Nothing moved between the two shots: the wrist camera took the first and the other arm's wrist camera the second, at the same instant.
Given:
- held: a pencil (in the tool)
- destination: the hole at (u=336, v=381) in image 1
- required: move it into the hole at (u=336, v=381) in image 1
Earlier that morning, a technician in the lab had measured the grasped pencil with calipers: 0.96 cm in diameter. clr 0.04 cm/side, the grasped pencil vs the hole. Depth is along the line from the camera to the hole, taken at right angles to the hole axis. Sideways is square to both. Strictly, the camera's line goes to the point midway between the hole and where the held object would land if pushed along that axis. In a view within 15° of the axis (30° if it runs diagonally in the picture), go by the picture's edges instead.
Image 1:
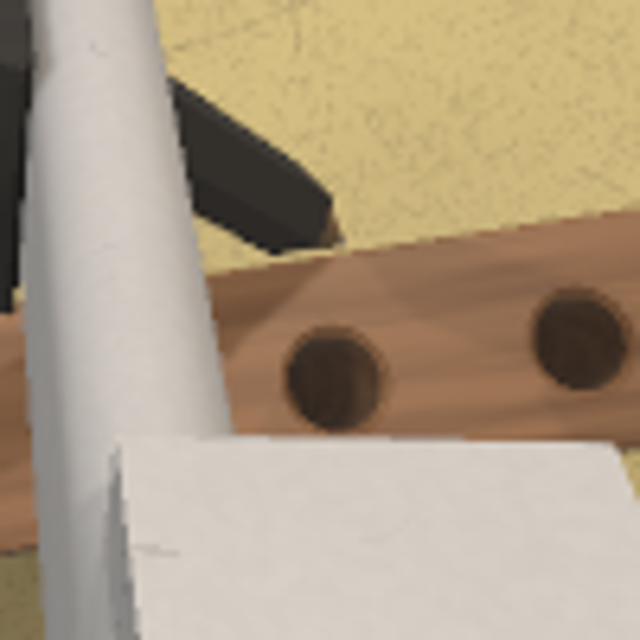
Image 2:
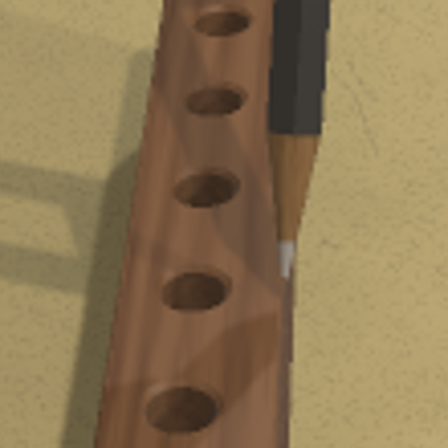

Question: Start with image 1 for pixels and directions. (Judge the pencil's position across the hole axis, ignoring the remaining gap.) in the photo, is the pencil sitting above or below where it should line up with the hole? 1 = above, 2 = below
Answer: 1

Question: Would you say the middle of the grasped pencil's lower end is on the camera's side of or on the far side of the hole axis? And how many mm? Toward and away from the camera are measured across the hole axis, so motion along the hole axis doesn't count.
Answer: far side, 7.8 mm

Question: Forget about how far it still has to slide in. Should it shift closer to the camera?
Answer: Yes

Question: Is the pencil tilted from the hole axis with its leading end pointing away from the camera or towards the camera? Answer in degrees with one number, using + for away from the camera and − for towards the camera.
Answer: 24
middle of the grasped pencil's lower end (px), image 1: [341, 242]
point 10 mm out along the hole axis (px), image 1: [357, 372]
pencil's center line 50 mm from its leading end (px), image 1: [206, 162]
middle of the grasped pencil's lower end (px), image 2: [284, 277]
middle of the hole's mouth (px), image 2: [193, 287]
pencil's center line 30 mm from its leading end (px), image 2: [297, 81]
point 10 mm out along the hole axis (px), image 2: [190, 236]
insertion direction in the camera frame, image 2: [0.07, 0.78, 0.62]
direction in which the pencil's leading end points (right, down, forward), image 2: [-0.04, 0.98, 0.22]
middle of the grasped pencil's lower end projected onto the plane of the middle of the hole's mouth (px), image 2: [284, 299]
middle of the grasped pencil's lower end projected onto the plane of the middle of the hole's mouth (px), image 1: [332, 248]
